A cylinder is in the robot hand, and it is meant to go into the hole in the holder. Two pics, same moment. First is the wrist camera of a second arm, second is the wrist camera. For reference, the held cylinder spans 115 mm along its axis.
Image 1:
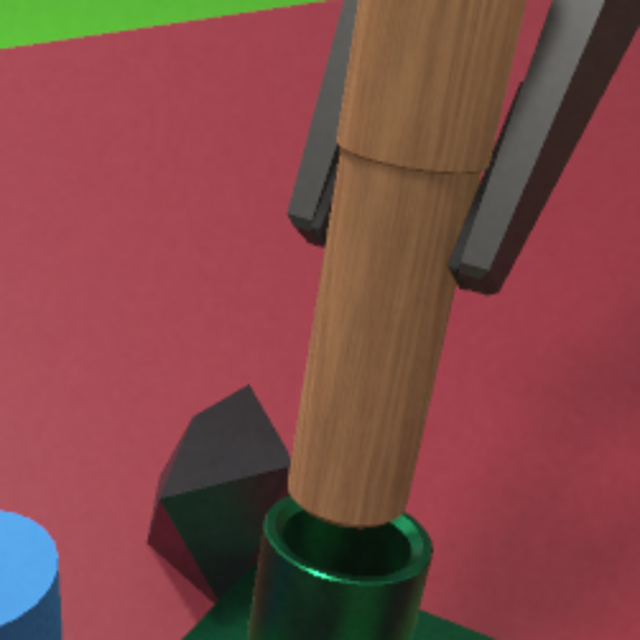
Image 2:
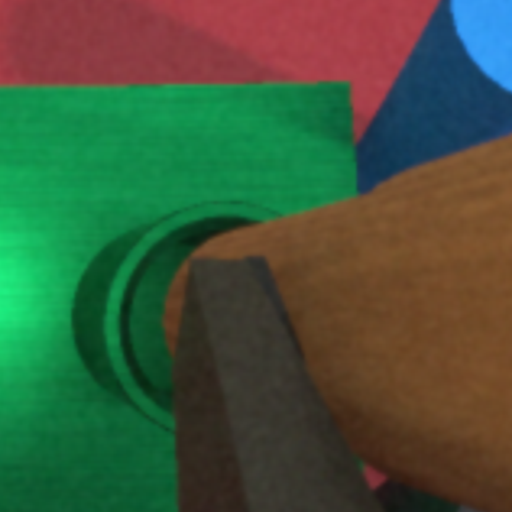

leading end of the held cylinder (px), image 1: (345, 499)
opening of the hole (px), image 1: (348, 532)
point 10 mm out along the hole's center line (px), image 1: (356, 492)
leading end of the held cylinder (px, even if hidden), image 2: (249, 317)
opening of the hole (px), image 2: (225, 321)
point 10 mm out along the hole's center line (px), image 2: (241, 323)
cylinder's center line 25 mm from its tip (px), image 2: (298, 319)
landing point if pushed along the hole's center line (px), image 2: (237, 316)
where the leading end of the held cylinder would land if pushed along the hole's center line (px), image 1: (339, 530)
